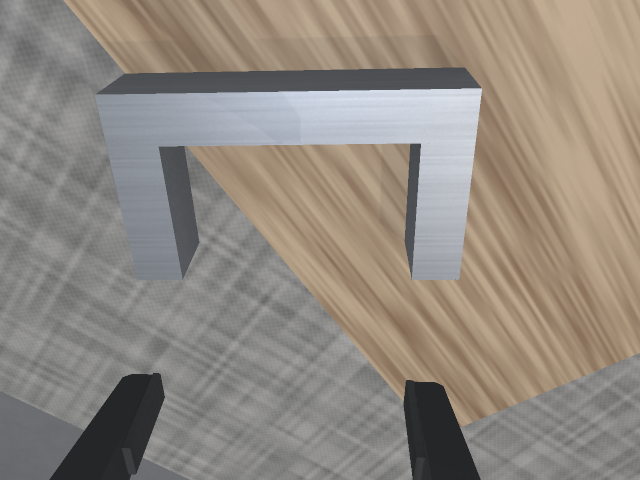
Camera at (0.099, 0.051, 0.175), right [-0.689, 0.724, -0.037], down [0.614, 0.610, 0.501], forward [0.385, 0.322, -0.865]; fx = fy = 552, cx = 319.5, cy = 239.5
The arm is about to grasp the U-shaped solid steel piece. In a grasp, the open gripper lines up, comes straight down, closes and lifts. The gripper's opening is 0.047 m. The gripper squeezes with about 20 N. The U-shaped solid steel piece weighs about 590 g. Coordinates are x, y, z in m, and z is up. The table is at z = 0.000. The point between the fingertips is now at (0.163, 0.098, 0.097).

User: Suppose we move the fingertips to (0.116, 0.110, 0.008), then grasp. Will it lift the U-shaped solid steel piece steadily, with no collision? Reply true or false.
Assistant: false
